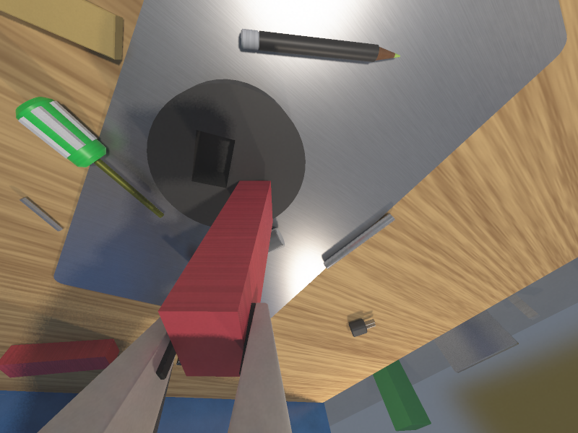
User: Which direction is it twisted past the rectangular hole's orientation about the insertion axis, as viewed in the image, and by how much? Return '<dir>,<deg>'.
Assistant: counterclockwise,18

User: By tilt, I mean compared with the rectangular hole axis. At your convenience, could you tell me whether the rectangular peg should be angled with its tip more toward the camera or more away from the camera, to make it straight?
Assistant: Toward

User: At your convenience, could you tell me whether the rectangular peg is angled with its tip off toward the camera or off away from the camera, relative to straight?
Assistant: Away

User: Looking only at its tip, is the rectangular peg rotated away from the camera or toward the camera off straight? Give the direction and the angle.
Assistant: Away from the camera, 5°

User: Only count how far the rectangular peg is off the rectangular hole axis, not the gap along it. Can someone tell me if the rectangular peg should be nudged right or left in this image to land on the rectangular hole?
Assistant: It should be nudged left.

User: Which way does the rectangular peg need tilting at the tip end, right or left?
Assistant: Left

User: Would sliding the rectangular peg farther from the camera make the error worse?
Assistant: Yes
